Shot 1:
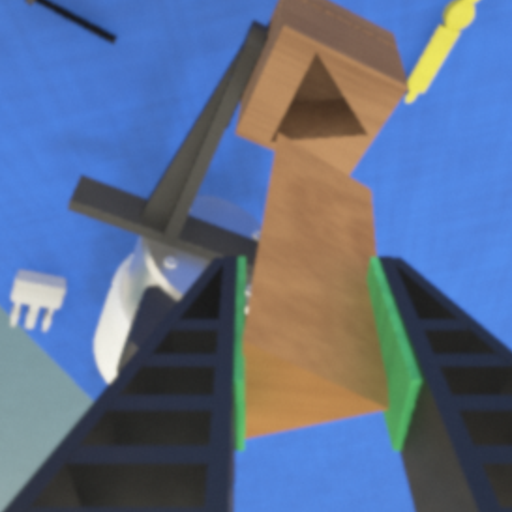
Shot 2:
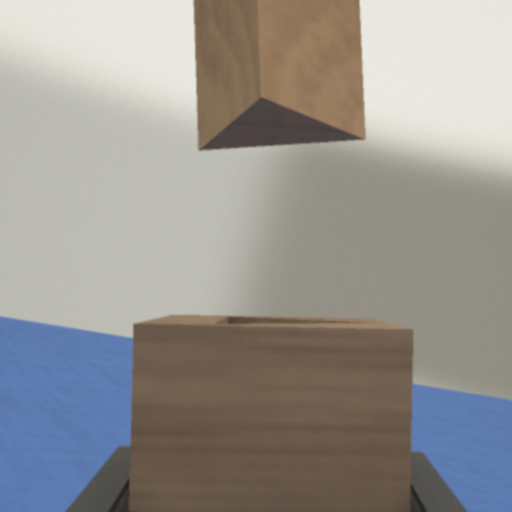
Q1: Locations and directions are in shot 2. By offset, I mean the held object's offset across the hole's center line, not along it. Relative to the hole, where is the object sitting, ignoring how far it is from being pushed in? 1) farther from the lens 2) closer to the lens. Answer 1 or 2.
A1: 2

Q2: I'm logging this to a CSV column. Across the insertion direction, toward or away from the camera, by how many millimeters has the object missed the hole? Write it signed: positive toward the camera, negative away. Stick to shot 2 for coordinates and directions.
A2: 5.1

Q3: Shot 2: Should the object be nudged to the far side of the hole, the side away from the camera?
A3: Yes

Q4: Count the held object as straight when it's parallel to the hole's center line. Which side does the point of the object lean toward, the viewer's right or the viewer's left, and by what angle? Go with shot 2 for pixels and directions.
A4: The viewer's right, 3°

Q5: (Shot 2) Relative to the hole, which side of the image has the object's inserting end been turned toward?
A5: Right

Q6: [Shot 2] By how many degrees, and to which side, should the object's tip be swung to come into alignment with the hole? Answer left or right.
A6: 3 degrees, left

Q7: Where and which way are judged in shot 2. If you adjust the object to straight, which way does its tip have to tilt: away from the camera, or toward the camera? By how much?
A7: Away from the camera, 2 degrees

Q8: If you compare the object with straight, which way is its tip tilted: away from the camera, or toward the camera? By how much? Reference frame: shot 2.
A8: Toward the camera, 2 degrees

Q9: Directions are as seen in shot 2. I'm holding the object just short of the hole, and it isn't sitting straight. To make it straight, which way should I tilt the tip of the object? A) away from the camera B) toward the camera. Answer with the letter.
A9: A
